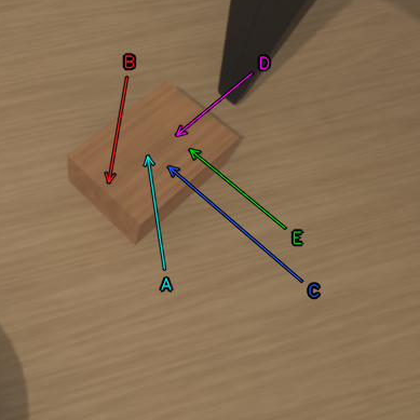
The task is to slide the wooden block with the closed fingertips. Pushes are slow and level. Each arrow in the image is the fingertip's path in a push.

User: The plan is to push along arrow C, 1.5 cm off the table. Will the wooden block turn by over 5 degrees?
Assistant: No
